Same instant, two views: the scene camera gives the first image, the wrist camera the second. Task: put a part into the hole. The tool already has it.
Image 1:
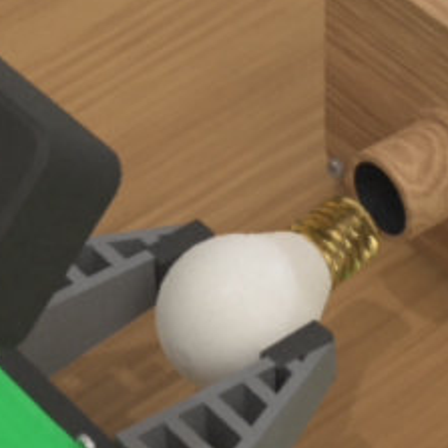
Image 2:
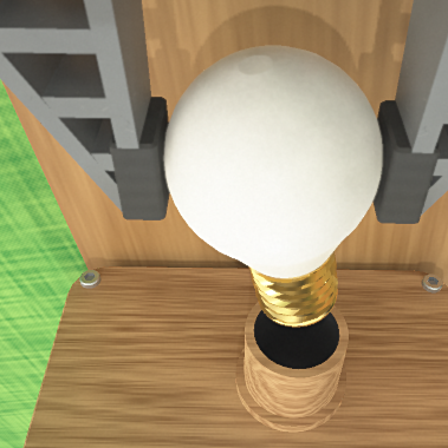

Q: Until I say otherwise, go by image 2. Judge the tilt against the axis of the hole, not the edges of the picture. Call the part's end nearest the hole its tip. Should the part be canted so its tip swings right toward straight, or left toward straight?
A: Left
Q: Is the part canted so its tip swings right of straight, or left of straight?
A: Right
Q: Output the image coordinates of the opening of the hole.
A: [296, 330]
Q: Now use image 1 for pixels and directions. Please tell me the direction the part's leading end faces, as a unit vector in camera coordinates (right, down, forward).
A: [0.62, -0.44, 0.65]
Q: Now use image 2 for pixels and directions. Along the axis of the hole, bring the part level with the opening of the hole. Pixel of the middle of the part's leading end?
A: [295, 316]
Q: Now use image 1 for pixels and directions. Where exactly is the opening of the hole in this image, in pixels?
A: [379, 198]
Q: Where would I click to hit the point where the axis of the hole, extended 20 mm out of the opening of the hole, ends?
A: [308, 237]
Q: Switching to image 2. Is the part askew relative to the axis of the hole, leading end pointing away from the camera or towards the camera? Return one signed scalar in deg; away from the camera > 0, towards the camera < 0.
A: 3
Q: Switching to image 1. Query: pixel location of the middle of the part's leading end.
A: [352, 226]
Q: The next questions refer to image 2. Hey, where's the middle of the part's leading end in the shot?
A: [298, 294]
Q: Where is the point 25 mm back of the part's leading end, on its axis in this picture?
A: [282, 211]
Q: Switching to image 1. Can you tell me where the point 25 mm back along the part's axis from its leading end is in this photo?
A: [276, 284]
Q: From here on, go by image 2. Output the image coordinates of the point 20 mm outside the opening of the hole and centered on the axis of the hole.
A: [304, 271]
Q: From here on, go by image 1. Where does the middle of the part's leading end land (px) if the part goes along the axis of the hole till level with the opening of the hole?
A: [379, 211]
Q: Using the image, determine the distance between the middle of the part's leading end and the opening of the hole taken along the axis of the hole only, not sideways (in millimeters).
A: 7.9
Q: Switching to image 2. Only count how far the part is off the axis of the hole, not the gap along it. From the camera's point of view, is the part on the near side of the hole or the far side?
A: The far side.
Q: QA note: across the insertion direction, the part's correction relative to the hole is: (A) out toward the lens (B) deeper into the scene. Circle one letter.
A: A
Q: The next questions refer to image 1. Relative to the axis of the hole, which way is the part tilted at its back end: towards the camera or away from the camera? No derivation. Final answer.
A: Towards
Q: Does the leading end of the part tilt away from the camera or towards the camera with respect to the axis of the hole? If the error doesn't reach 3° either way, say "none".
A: Away
